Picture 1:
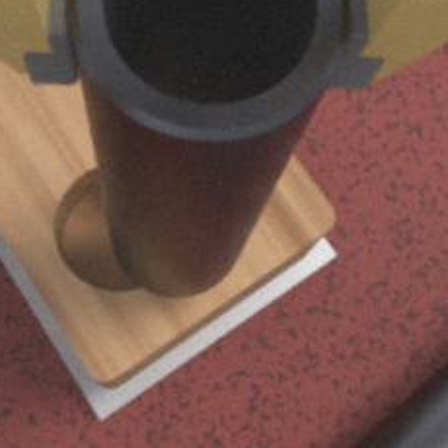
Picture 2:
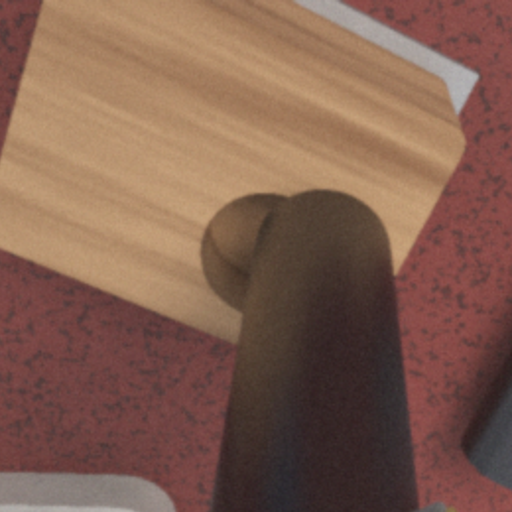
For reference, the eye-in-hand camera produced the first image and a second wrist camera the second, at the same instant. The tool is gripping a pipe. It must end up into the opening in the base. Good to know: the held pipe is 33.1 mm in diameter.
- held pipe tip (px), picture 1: [177, 230]
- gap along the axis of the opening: 9.1 mm
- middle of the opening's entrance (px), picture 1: [120, 225]
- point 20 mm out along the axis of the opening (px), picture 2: [262, 293]
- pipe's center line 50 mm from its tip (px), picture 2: [319, 360]
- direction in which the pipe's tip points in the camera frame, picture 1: [-0.07, 0.33, 0.94]
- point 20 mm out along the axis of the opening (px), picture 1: [118, 208]
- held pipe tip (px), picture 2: [322, 256]
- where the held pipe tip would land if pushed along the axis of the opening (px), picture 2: [323, 241]
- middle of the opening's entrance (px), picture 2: [267, 258]
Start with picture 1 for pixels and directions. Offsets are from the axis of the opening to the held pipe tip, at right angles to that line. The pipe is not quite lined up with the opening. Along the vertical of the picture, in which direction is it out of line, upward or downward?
Downward
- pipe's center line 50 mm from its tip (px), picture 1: [184, 180]
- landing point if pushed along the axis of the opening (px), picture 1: [176, 237]
